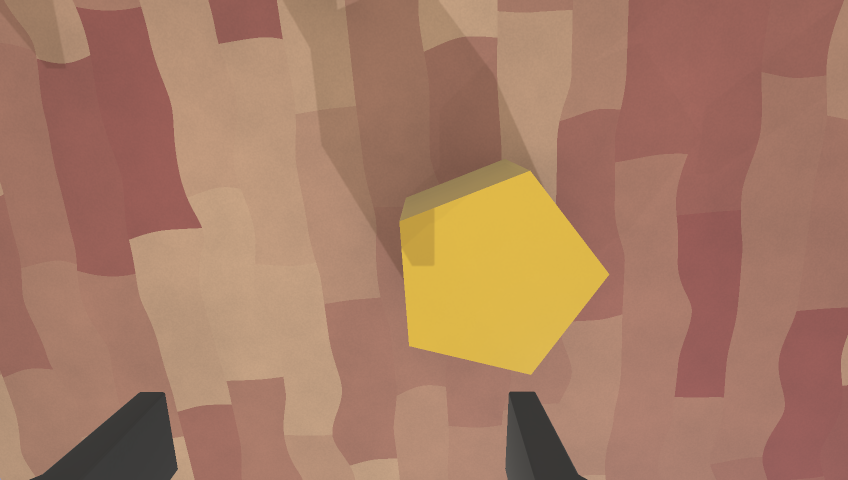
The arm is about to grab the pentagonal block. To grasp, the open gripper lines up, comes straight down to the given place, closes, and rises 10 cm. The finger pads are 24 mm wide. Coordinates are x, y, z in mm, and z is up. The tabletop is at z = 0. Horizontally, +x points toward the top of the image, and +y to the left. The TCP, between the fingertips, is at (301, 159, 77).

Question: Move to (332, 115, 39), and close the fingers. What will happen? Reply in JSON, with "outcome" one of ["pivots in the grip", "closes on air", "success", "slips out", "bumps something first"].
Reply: {"outcome": "success"}

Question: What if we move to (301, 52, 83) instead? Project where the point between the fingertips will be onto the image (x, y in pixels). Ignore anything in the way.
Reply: (772, 450)

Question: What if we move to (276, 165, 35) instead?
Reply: (348, 416)
